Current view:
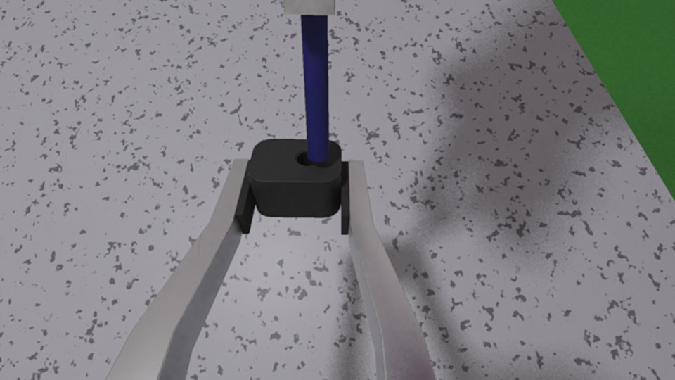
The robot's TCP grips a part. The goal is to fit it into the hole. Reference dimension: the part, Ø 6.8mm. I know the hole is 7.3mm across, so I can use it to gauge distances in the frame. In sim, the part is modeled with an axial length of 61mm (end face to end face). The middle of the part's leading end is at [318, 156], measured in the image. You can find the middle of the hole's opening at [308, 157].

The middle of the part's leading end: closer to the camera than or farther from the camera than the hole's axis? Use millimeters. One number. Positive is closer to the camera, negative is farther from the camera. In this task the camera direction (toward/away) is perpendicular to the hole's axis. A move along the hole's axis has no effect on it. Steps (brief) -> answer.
Tip at [318, 156], hole at [308, 157]
Gap along the axis ≈ 3.3 mm
Pushed straight in, it lands at [318, 164]
Its miss has a component of 7.5 px closer to the camera
Scale that way ≈ 2.05 px/mm
Offset = 7.5 / 2.05 = 3.7 mm
Answer: 3.7
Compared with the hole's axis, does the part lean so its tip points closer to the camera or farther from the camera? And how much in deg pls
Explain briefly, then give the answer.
Tip at [318, 156]
30 mm back along its center line: [315, 55]
If it were straight, that would be at [315, 64]
The difference has a component of 11.3 px farther from the camera
At about 1.81 px/mm, that's 11.3 / 1.81 = 6.2 mm
Its back end leans asin(6.2 / 30) = 12° that way, so its tip points closer to the camera
Answer: 12° closer
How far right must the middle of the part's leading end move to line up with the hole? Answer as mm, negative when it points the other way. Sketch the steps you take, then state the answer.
Tip at [318, 156], hole at [308, 157]
Gap along the axis ≈ 3.3 mm
Pushed straight in, it lands at [318, 164]
Its miss has a component of 10.4 px right
Scale that way ≈ 3.11 px/mm
Offset = 10.4 / 3.11 = 3.3 mm
Answer: -3.3
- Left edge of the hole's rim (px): [296, 157]
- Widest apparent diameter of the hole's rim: 22 px
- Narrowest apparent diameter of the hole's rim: 15 px
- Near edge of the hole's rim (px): [308, 164]
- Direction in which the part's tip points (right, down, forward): [-0.01, 0.83, 0.56]
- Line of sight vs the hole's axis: 49°
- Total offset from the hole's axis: 4.9 mm
